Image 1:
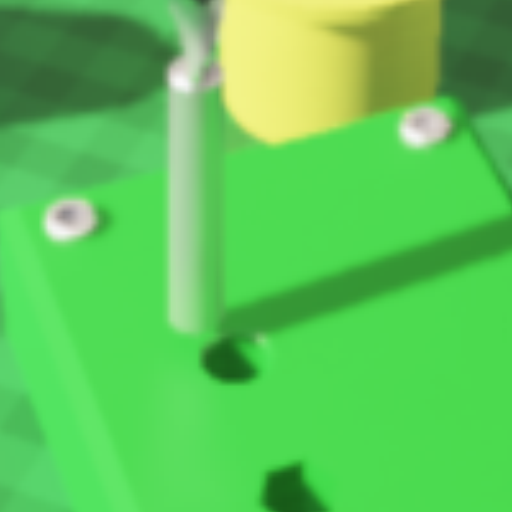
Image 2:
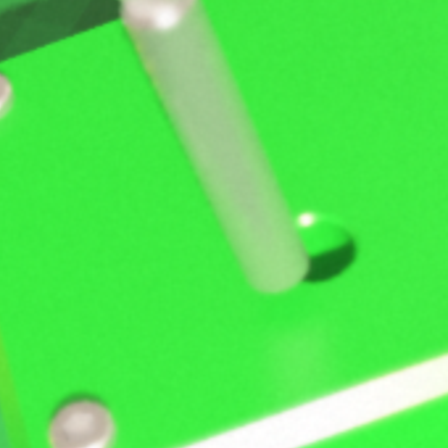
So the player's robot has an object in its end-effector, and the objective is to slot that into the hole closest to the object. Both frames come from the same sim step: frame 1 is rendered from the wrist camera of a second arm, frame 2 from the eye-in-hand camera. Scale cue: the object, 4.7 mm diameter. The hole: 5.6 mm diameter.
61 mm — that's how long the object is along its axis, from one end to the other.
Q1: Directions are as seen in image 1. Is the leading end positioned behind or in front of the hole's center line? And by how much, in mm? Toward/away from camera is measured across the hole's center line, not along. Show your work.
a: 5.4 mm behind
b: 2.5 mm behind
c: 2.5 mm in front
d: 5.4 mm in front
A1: Image 1: leading end at (196, 319), hole at (236, 356)
Image 2: leading end at (278, 269), hole at (316, 248)
Let g be the gap along the axis, d the offset away from image 1's camera, and s the offset to the right in image 1
s ≈ -3.3 mm
In image 1 it looks 3.3 mm out along the axis: 0.66 g + 0.75 d + 0.01 s = 3.3
In image 2 it looks -3.0 mm across the axis (right is positive): -0.98 d + 0.18 s = -3.0
Solving: g = 2.3 mm, d = 2.5 mm
So: b

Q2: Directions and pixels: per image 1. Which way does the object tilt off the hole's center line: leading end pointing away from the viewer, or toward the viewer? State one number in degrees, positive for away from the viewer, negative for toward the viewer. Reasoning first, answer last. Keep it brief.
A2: If it were straight, the object would be seen about 42° from end-on
It's seen about 48° from end-on
Its tail end leans 48 - 42 = 6° away from the viewer, so its leading end points toward the viewer
So: -6

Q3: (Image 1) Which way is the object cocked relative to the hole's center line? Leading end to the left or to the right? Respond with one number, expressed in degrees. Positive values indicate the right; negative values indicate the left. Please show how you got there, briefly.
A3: Leading end at (196, 319)
30 mm back along its center line: (197, 42)
If it were straight, that would be at (189, 65)
The difference has a component of 8.3 px to the right
At about 12.59 px/mm, that's 8.3 / 12.59 = 0.7 mm
Its tail end leans asin(0.7 / 30) = 1° that way, so its leading end points to the left
So: -1
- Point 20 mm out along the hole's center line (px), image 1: (233, 194)
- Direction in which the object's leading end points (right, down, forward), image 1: [-0.09, 0.84, 0.54]
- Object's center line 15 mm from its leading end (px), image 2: (216, 131)
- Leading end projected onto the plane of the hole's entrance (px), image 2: (283, 288)
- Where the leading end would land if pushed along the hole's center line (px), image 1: (197, 337)

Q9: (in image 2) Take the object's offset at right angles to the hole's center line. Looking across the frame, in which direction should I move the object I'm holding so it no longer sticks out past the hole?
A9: To the right.

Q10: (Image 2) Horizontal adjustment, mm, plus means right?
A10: 3.0 mm
